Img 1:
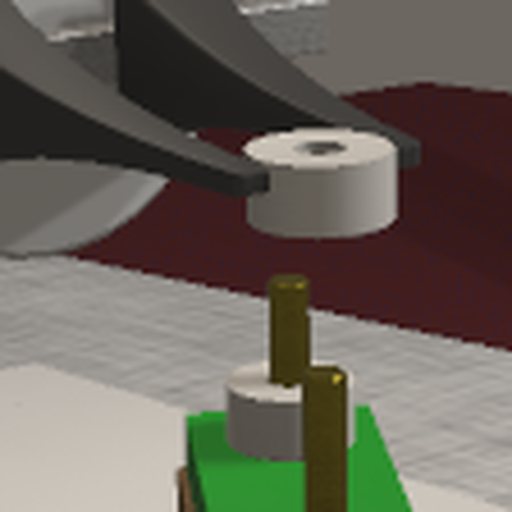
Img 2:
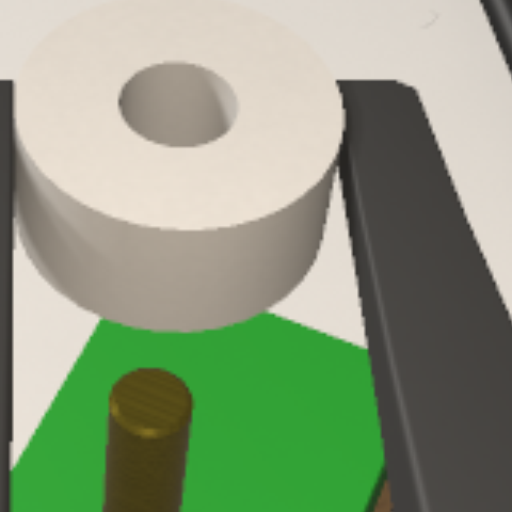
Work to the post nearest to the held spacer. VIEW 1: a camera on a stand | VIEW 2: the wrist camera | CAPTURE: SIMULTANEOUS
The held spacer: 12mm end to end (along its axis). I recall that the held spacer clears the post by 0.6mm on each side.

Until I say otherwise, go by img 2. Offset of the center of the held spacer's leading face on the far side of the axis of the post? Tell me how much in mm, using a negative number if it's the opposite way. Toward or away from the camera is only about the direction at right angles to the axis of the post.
-0.5

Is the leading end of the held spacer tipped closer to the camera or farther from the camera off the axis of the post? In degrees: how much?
0°

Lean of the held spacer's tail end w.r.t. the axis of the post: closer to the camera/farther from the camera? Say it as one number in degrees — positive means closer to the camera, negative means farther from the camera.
0

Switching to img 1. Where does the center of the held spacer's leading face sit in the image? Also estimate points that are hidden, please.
(320, 219)

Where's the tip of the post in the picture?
(324, 371)

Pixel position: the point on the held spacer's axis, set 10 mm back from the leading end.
(319, 157)

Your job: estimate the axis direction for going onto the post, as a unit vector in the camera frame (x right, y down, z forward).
[0.01, 0.93, 0.37]

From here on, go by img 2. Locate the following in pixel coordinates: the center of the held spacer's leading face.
(168, 210)

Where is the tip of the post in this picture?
(151, 398)

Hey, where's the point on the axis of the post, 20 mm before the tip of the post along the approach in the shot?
(163, 251)

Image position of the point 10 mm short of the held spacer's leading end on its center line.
(177, 119)

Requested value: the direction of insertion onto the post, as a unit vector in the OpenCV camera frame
[-0.01, 0.70, 0.72]

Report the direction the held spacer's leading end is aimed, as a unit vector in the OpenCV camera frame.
[-0.01, 0.69, 0.72]

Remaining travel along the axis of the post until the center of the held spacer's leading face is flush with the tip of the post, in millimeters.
25.5 mm

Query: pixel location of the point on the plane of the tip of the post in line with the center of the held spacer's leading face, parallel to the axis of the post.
(152, 403)

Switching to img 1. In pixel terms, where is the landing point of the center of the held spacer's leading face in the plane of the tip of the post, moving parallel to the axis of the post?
(322, 370)
